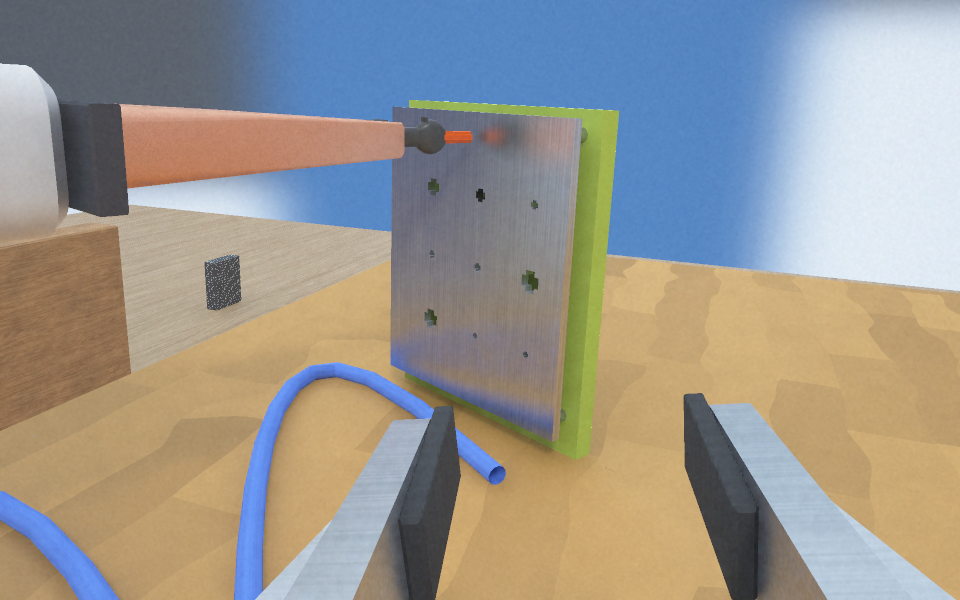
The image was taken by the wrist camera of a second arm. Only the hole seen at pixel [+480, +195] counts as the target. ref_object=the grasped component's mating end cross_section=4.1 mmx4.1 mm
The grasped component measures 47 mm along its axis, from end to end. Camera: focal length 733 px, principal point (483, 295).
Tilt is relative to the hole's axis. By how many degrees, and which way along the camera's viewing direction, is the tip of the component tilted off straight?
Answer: 13° toward the camera

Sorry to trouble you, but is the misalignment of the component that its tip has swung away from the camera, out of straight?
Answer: No

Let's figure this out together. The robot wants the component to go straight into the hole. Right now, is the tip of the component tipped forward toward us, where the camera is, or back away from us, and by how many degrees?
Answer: Forward toward us, 13 degrees.

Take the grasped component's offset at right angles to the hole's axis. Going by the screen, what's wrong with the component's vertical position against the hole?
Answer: It's high

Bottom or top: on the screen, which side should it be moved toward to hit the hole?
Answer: bottom

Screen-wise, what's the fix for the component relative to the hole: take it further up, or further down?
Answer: Take it further down on the screen.
